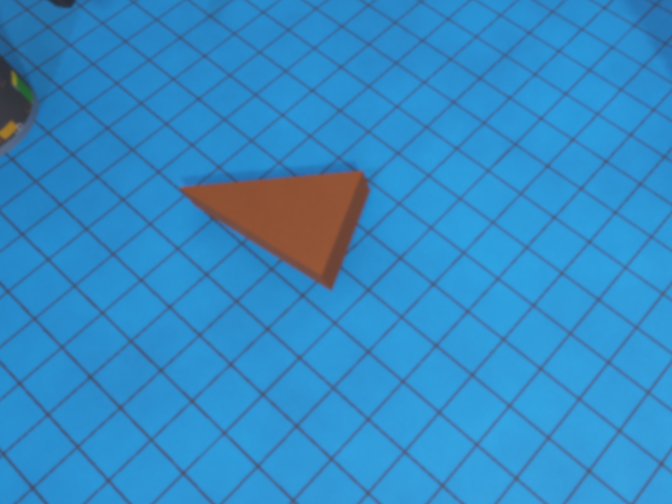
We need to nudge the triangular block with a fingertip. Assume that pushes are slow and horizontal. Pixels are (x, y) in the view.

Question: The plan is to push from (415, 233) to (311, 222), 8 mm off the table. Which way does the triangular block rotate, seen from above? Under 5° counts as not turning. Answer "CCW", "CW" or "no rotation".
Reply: no rotation
